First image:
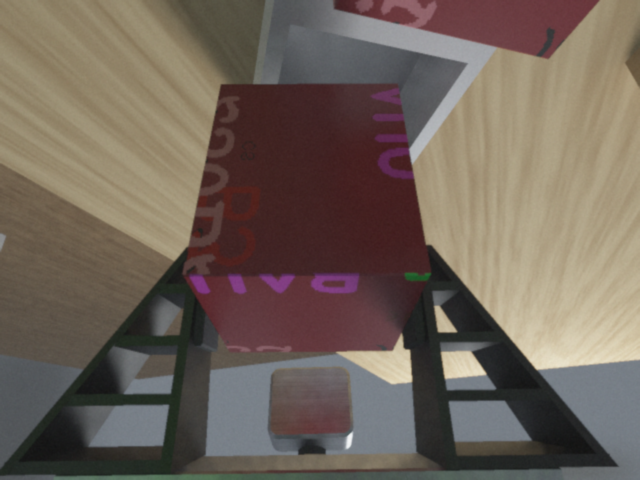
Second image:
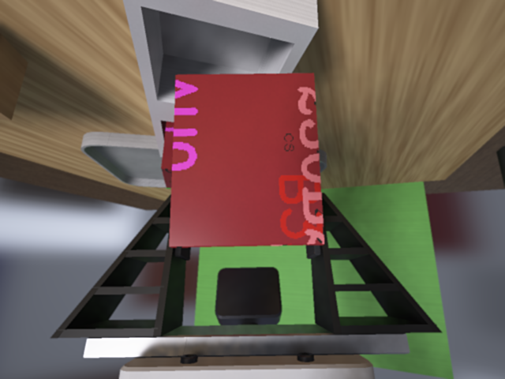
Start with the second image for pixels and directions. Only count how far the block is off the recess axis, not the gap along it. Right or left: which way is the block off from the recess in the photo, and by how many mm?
Right, 15.3 mm
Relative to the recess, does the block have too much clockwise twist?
No.
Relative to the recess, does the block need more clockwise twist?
Yes.
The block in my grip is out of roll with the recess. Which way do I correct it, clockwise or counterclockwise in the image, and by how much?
Clockwise, by 15°.
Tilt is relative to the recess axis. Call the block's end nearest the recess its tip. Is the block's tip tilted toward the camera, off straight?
Yes.
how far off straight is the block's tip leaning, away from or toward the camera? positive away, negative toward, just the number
-5°
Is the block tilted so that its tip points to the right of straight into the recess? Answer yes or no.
no
